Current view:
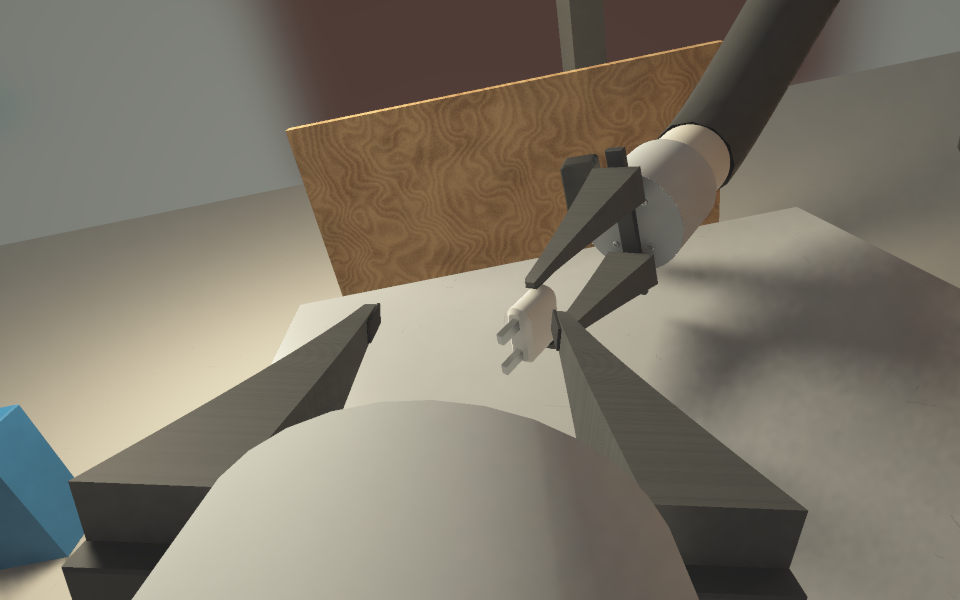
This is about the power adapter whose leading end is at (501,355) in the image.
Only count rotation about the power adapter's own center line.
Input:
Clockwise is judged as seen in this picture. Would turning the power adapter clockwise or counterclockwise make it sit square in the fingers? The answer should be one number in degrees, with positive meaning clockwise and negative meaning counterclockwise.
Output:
-11
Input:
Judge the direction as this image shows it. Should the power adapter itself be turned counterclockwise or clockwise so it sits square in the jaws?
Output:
counterclockwise
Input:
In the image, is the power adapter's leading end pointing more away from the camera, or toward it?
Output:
toward
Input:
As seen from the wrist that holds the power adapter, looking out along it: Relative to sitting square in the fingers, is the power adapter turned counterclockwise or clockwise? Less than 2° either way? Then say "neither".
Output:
counterclockwise
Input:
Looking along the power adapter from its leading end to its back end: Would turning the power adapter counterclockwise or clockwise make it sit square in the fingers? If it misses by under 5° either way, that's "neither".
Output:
counterclockwise
